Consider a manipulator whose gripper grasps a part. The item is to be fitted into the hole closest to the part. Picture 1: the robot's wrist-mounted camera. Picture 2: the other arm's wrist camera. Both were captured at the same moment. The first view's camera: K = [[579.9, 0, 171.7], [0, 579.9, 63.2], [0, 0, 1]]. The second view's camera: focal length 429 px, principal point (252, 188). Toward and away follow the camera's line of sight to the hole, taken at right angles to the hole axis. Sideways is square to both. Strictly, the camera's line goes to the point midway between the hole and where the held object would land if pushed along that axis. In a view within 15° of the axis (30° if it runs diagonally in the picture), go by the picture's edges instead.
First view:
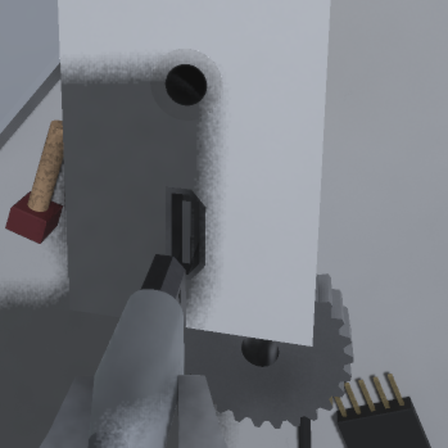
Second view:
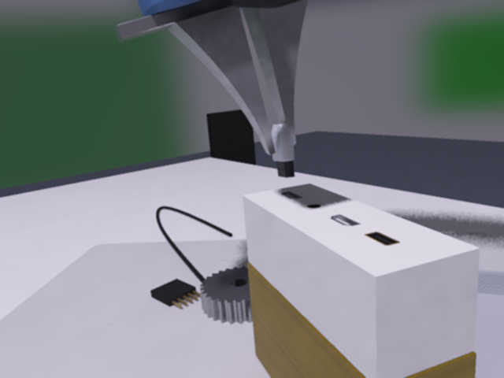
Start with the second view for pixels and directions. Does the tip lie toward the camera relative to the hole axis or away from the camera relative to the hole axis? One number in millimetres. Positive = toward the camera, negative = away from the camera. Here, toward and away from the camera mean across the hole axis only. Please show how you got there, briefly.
The second view: tip at (285, 176), hole at (290, 195)
The first view: tip at (171, 294), hole at (185, 234)
Let g be the gap along the axis, d the offset away from the second view's camera, and s the offset to the right in the second view
s ≈ -2.1 mm
In the second view it looks 10.3 mm out along the axis: 0.97 g + 0.26 d = 10.3
In the first view it looks 8.8 mm out along the axis: 0.5 g + 0.87 d - 0.05 s = 8.8
Solving: g = 9.4 mm, d = 4.6 mm
Answer: -4.6
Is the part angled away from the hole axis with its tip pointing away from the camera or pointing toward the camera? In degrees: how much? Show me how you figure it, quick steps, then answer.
If it were straight, the part would be seen about 77° from end-on
It's seen about 83° from end-on
Its tail end leans 83 - 77 = 6° away from the camera, so its tip points toward the camera
Answer: 6° toward
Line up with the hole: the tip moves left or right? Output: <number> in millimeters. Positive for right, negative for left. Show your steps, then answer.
Tip at (285, 176), hole at (290, 195)
Gap along the axis ≈ 9.5 mm
Pushed straight in, it lands at (286, 193)
Its miss has a component of 3.9 px left
Scale that way ≈ 1.84 px/mm
Offset = 3.9 / 1.84 = 2.1 mm
Answer: 2.1
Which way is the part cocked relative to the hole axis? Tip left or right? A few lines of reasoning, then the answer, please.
Tip at (285, 176)
20 mm back along its center line: (281, 139)
If it were straight, that would be at (283, 140)
The difference has a component of 1.8 px left
At about 1.88 px/mm, that's 1.8 / 1.88 = 1.0 mm
Its tail end leans asin(1.0 / 20) = 3° that way, so its tip points right
Answer: right
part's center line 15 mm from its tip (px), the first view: (145, 371)
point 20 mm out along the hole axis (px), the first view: (153, 305)
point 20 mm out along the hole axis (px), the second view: (288, 158)
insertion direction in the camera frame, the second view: [0.08, 0.97, 0.24]
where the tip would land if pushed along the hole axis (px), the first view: (184, 262)
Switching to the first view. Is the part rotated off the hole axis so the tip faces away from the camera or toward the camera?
toward
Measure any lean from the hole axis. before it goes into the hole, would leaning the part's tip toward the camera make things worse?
yes
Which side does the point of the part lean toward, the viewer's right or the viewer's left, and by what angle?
The viewer's left, 2°
